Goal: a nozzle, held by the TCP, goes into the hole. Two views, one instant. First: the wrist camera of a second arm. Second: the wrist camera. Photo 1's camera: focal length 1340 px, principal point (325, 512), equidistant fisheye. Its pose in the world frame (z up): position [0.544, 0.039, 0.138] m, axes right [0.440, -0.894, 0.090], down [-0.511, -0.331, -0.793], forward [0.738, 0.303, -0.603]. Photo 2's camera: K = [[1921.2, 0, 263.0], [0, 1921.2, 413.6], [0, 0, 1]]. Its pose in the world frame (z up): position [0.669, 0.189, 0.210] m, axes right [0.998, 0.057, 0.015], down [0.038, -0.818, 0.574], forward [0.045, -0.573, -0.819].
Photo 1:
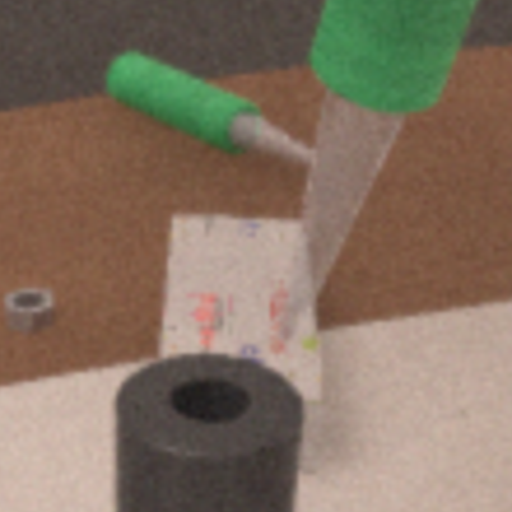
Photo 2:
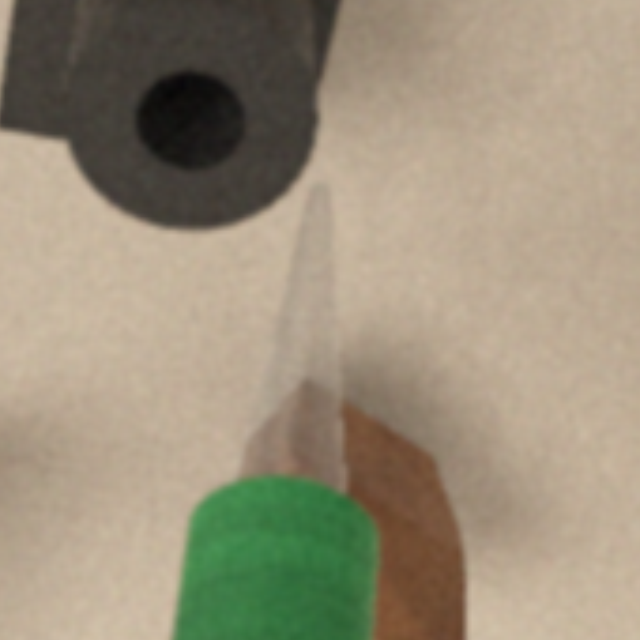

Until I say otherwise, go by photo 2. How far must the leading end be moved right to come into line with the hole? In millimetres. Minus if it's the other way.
-12.0
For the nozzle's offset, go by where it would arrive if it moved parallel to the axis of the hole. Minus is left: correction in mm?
-12.0 mm
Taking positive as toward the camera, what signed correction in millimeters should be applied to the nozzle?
+5.1 mm
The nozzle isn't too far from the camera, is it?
Yes, it is.
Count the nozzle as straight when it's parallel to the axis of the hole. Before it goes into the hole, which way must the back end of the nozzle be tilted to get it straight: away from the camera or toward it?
The back end must be tilted 14° toward the camera.
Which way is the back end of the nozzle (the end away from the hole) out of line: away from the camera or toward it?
Away from the camera
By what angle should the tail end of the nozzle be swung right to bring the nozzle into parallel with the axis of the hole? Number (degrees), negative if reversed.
7
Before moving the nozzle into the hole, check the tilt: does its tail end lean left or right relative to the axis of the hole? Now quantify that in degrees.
left, 7 degrees
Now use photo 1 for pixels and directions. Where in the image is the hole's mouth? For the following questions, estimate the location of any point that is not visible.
(209, 400)
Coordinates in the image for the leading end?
(286, 336)
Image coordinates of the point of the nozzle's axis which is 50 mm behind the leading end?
(399, 5)
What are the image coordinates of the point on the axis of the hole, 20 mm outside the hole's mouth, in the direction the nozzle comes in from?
(217, 259)
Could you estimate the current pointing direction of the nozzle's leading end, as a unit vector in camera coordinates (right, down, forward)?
[-0.26, 0.64, 0.73]
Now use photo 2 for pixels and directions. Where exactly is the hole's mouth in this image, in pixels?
(190, 121)
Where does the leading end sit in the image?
(321, 190)
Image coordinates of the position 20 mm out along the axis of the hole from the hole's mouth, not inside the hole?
(187, 226)
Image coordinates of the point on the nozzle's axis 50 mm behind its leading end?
(272, 631)
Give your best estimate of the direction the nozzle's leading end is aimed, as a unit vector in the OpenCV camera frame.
[0.09, -0.75, 0.66]
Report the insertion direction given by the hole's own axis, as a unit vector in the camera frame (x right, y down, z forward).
[-0.02, -0.57, 0.82]
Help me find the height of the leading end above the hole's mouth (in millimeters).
4.8 mm
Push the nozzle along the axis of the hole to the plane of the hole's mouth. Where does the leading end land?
(319, 166)
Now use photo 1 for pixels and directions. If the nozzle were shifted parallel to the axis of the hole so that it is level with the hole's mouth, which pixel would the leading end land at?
(283, 367)
